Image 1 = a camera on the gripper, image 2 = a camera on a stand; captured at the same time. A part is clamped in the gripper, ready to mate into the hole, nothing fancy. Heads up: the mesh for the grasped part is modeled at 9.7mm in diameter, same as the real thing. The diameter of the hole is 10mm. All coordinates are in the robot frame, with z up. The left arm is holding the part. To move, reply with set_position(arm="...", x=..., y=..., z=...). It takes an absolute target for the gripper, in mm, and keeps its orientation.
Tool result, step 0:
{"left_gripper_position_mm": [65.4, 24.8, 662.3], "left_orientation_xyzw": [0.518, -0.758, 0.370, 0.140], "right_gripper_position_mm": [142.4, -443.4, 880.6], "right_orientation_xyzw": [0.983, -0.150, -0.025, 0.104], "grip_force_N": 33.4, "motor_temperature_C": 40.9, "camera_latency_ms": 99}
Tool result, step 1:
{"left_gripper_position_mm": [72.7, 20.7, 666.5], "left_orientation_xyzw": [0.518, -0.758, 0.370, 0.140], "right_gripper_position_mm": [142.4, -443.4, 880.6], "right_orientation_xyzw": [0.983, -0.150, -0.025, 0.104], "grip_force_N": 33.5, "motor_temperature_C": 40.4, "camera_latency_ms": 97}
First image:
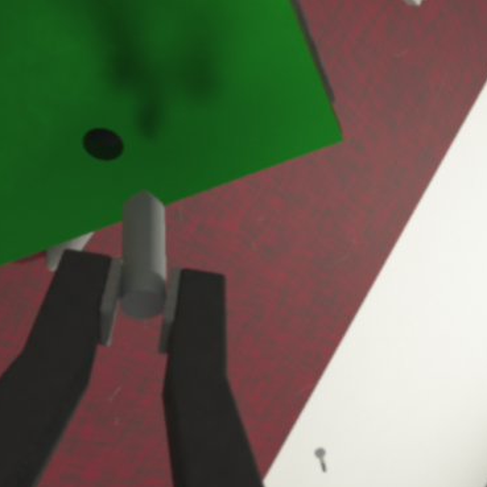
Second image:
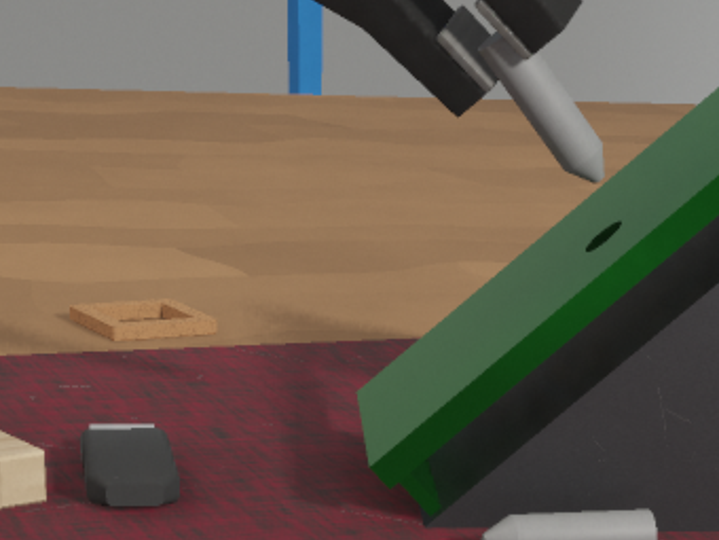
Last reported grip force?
33.5 N

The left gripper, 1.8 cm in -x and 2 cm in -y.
set_position(arm="left", x=54.7, y=0.7, z=666.5)

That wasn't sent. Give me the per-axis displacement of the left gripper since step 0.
[7.3, -4.1, 4.2]
